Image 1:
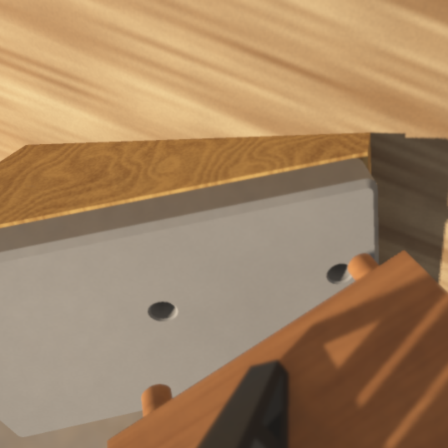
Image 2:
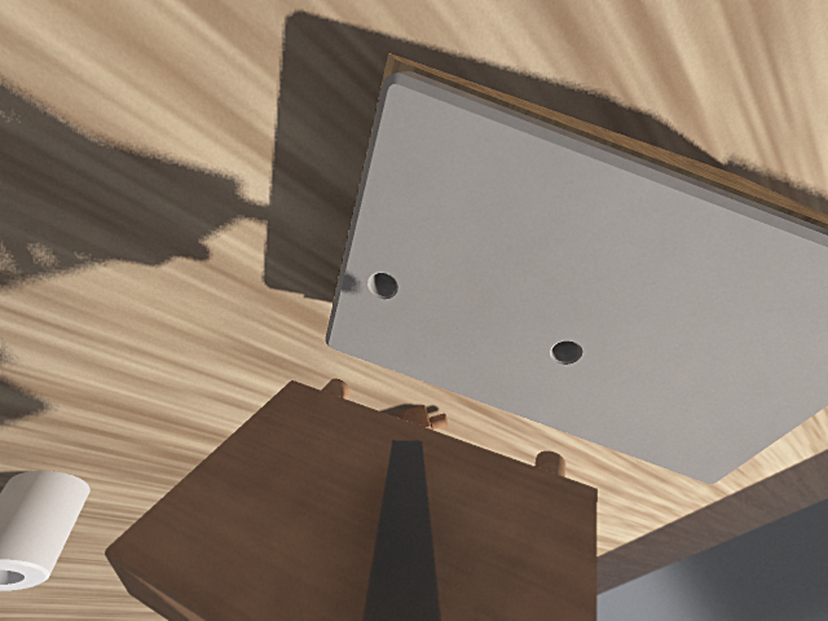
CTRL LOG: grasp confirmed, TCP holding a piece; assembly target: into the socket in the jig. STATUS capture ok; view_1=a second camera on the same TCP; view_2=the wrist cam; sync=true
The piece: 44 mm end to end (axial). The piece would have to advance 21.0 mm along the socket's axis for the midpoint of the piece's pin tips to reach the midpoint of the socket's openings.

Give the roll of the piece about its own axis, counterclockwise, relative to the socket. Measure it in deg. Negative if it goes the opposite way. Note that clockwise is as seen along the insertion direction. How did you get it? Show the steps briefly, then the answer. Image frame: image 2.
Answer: Across its leading end, its midline runs from (331, 383) to (565, 464)
Matched to the socket, that would run from (333, 360) to (551, 485)
So it's rolled about 15° counterclockwise
So: 15
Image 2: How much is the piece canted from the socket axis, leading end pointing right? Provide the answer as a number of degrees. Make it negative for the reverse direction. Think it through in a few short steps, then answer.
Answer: Leading end at (436, 419)
30 mm back along its center line: (363, 564)
If it were straight, that would be at (408, 588)
The difference has a component of 48.0 px left
At about 7.22 px/mm, that's 48.0 / 7.22 = 6.6 mm
Its tail end leans asin(6.6 / 30) = 13° that way, so its leading end points right
So: 13
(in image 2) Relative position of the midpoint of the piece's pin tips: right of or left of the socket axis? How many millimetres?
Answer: left, 5.4 mm
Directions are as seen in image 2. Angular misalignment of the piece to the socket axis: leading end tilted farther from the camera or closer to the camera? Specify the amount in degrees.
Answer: farther, 4°
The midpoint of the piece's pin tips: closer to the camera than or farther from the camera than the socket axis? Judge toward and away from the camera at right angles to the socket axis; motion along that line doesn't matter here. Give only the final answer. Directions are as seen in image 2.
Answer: farther
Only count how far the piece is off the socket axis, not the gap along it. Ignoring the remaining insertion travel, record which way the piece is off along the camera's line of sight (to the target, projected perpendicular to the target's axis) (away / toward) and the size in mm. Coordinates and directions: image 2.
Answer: Away, 11.1 mm
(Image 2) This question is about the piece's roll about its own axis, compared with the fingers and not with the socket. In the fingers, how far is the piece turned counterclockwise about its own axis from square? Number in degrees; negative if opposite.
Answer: 1
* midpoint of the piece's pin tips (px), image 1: (259, 325)
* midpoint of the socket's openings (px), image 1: (252, 292)
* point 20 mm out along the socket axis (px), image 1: (259, 361)
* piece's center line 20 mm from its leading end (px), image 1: (300, 420)
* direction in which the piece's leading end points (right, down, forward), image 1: [-0.39, -0.53, 0.76]
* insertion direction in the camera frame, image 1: [-0.16, -0.58, 0.80]
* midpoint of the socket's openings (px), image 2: (475, 319)
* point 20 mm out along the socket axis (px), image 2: (470, 380)
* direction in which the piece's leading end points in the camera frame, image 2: [0.39, -0.44, 0.81]
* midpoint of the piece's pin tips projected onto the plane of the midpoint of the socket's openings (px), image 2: (447, 353)
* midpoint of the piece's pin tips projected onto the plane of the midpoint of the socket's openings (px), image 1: (251, 254)
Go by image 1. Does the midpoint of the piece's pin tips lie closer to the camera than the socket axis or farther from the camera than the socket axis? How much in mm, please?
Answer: closer, 12.3 mm
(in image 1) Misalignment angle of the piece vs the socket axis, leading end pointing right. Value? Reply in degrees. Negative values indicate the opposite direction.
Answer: -13
